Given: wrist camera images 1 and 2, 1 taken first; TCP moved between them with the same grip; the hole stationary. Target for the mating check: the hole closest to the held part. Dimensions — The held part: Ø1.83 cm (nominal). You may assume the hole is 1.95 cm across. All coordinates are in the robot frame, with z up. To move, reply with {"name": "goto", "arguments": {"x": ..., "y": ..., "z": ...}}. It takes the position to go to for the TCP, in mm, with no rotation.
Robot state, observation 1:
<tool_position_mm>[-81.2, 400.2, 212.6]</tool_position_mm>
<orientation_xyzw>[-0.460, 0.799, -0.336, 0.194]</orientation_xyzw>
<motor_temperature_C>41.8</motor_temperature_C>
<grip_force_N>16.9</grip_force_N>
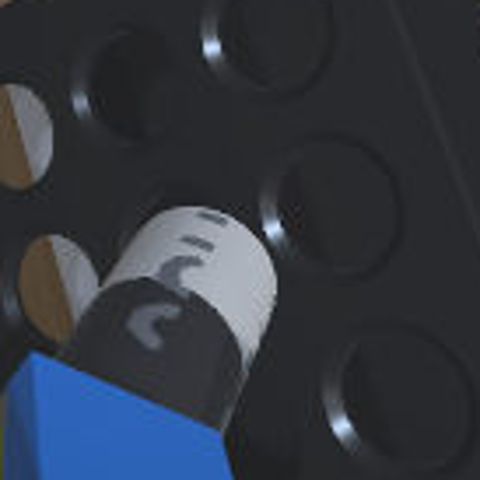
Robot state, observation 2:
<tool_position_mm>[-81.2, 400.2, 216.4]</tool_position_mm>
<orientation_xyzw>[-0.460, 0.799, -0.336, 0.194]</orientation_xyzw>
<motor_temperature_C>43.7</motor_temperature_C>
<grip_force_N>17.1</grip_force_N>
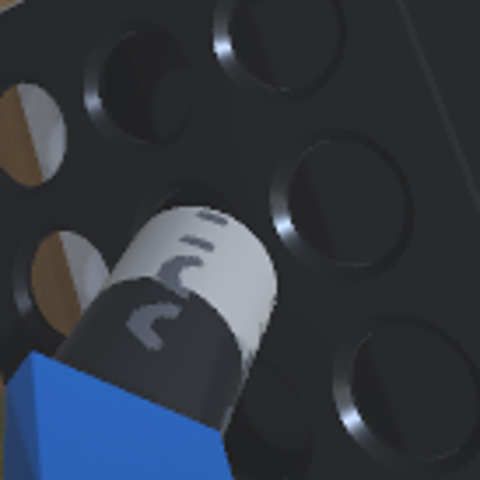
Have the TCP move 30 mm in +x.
{"name": "goto", "arguments": {"x": -51.2, "y": 400.2, "z": 216.4}}

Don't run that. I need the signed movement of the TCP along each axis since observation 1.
[0.0, 0.0, 3.8]
